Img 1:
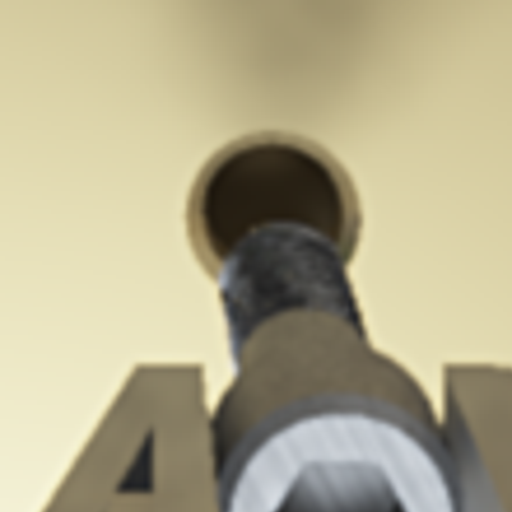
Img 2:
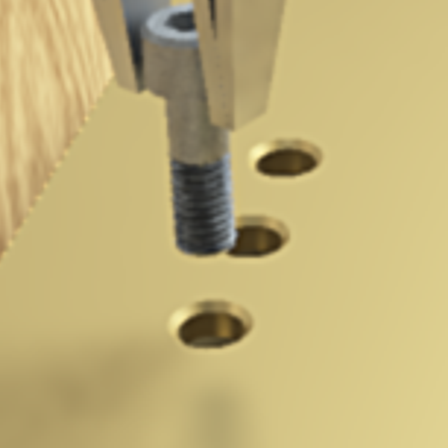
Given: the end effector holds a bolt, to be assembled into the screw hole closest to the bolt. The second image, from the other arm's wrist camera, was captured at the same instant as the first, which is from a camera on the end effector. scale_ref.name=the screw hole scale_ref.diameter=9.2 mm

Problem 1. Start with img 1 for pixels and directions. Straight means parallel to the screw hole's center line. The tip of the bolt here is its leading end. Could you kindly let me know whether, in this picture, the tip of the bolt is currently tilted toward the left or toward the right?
The tip is tilted toward the left.

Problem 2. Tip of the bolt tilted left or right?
Left

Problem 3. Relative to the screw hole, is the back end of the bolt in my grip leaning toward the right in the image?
Yes

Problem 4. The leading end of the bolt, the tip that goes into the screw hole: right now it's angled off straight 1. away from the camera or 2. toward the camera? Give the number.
2

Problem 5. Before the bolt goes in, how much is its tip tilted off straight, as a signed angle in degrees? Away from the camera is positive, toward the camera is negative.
-3.0°
